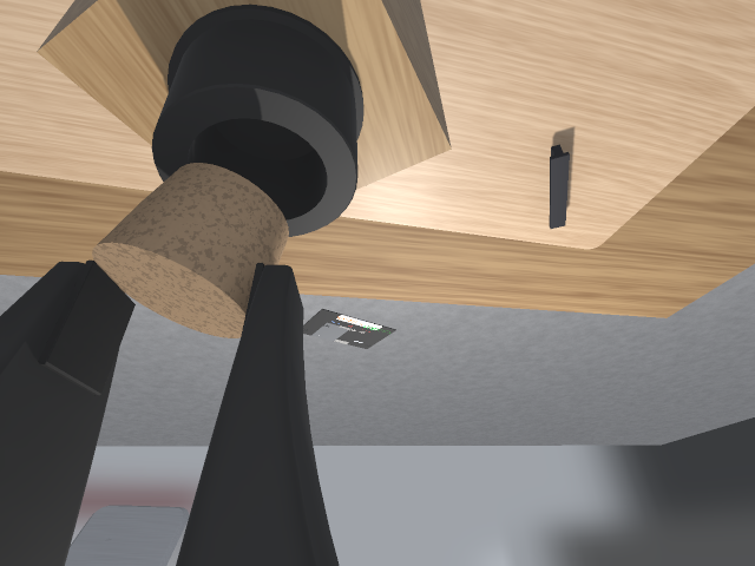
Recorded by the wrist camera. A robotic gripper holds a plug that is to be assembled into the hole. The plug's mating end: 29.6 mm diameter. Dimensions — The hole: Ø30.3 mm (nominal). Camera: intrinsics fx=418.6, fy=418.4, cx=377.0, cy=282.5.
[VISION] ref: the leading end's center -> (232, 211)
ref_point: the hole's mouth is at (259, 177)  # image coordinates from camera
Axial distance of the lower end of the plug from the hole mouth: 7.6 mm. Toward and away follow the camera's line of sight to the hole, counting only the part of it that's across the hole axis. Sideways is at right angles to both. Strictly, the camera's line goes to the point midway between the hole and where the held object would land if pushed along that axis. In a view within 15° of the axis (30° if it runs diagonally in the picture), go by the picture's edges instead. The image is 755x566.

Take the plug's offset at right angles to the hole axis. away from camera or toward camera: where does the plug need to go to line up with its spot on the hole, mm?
toward camera, 4.9 mm

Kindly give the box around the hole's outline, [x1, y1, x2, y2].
[187, 119, 327, 221]

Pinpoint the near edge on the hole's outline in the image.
(271, 122)

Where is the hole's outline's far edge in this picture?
(251, 219)

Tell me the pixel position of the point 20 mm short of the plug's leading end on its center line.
(183, 284)

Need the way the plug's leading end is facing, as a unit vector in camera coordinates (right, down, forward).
[0.30, -0.80, 0.52]

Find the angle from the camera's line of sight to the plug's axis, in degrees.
59 degrees

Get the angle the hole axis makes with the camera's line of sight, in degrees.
44 degrees

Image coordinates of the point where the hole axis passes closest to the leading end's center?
(256, 201)

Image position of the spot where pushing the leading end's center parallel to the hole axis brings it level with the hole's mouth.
(237, 187)
